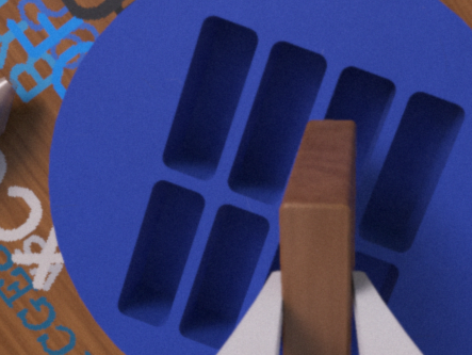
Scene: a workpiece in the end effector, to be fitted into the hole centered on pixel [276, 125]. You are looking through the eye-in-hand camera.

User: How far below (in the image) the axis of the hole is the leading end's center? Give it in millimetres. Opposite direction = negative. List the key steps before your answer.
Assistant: Leading end at (331, 196), hole at (276, 125)
Gap along the axis ≈ 14.1 mm
Pushed straight in, it lands at (334, 184)
Its miss has a component of 58.7 px down in the image
Scale that way ≈ 2.95 px/mm
Offset = 58.7 / 2.95 = 19.9 mm
=> 19.9

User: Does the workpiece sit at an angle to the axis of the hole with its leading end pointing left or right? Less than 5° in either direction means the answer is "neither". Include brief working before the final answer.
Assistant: Leading end at (331, 196)
50 mm back along its center line: (320, 272)
If it were straight, that would be at (318, 251)
The difference has a component of 2.4 px right
At about 4.13 px/mm, that's 2.4 / 4.13 = 0.6 mm
Its rear end leans asin(0.6 / 50) = 1° that way, so its leading end points left
=> neither

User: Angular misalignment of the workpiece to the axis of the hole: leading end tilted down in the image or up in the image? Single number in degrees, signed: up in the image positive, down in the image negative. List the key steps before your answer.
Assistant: Leading end at (331, 196)
50 mm back along its center line: (320, 272)
If it were straight, that would be at (318, 251)
The difference has a component of 21.4 px down in the image
At about 3.91 px/mm, that's 21.4 / 3.91 = 5.5 mm
Its rear end leans asin(5.5 / 50) = 6° that way, so its leading end points up in the image
=> 6

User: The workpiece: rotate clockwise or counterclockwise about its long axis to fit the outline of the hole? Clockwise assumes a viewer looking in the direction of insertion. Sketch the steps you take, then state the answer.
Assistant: Across its leading end, its midline runs from (309, 195) to (353, 196)
Matched to the hole, that would run from (311, 188) to (352, 203)
So it's rolled about 19° counterclockwise
=> Clockwise

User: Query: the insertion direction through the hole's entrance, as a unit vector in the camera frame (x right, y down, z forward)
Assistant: [0.09, -0.23, 0.97]

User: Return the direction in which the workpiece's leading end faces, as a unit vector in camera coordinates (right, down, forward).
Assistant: [0.08, -0.33, 0.94]

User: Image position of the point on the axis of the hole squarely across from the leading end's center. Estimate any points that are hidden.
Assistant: (269, 132)
